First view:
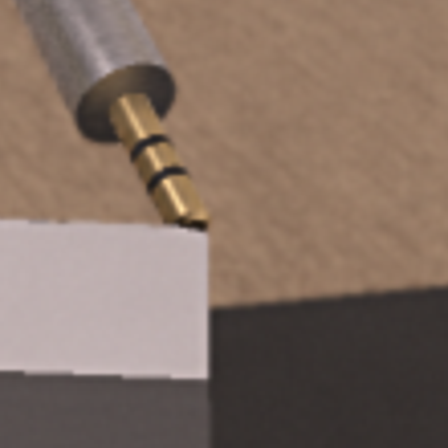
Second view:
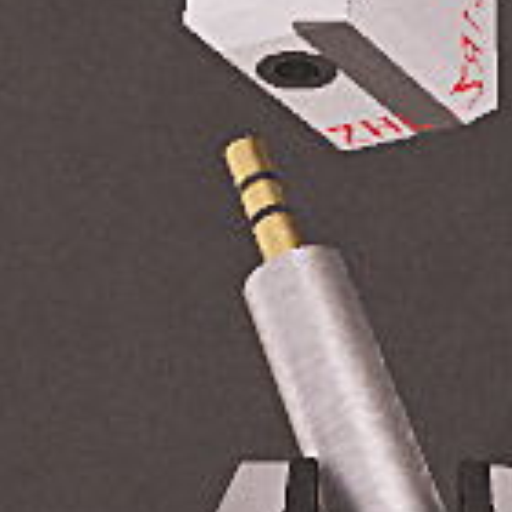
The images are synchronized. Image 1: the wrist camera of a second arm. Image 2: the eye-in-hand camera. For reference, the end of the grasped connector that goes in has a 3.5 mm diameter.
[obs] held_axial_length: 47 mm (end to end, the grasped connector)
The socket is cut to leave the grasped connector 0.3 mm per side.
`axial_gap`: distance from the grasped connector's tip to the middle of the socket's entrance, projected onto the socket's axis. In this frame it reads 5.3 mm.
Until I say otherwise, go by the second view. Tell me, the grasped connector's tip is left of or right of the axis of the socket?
left

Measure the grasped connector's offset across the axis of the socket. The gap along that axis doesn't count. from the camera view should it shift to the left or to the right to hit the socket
to the right

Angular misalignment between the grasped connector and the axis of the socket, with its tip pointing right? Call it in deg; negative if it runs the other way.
-21

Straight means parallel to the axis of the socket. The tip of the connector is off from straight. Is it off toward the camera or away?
away

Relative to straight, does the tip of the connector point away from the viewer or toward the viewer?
away

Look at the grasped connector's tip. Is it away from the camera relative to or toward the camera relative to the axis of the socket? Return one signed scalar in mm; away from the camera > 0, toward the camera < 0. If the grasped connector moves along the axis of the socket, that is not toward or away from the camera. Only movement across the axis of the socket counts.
+4.3

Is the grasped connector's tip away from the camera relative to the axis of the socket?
yes
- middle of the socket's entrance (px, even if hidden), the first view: [112, 275]
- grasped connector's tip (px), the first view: [193, 230]
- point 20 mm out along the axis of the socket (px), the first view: [117, 69]
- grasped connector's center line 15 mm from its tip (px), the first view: [121, 95]
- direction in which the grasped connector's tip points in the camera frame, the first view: [0.34, 0.56, -0.76]
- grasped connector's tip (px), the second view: [242, 144]
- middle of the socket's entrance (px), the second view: [296, 70]
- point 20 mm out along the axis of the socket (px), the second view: [287, 286]
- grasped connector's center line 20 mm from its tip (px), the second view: [316, 337]
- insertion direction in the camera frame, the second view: [0.03, -0.81, 0.58]
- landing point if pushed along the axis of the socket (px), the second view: [245, 90]
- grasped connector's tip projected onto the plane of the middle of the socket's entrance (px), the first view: [193, 288]
